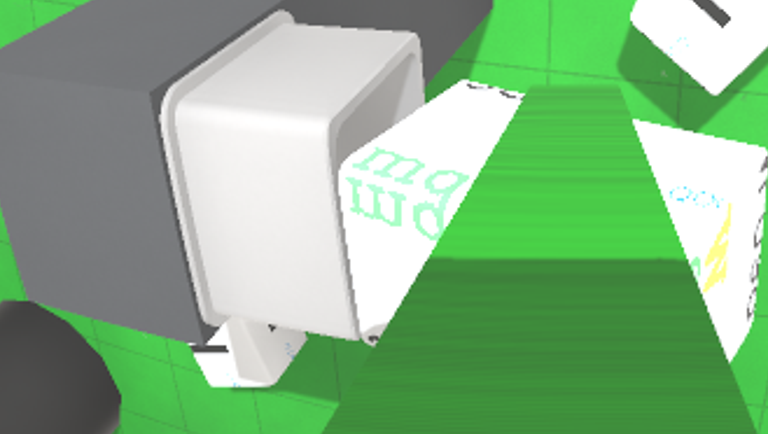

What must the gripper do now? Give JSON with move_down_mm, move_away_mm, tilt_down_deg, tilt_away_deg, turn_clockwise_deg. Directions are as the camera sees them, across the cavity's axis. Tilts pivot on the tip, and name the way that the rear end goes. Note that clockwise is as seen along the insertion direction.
{"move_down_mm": -3.6, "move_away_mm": 6.0, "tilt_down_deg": -10, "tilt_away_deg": 13, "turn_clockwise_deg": 2}
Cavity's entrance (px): (388, 181)
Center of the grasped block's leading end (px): (414, 209)
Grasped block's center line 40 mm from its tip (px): (679, 290)
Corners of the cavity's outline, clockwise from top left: (416, 46), (431, 219), (360, 327), (333, 132)
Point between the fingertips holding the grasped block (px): (577, 211)
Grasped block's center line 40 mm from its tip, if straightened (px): (701, 236)
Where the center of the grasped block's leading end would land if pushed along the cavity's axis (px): (370, 204)
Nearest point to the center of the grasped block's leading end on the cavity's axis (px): (431, 186)
